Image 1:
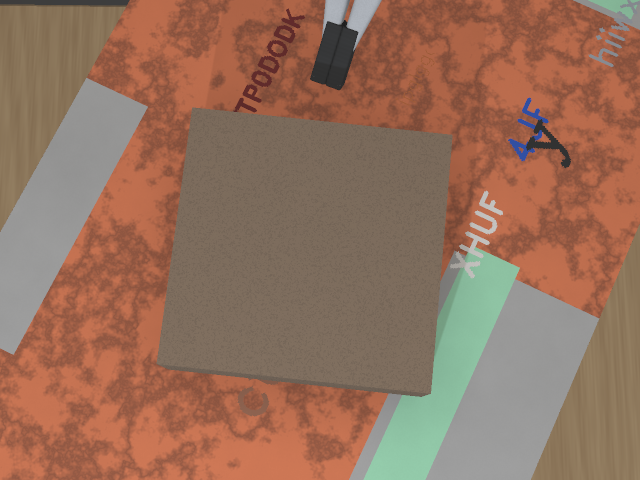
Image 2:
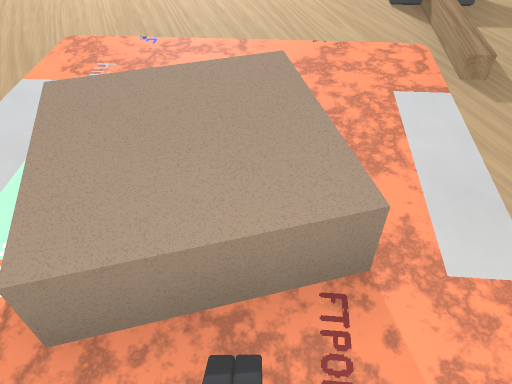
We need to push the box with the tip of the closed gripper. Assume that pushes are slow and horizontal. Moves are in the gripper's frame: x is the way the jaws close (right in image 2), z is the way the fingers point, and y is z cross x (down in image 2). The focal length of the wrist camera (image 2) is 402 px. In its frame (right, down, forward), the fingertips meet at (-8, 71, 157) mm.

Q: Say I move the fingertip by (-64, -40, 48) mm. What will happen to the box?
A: It slides, and turns clockwise by about 20° (seen from above).

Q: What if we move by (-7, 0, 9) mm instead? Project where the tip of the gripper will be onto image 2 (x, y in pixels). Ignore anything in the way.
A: (220, 361)

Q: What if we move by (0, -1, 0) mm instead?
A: (235, 371)
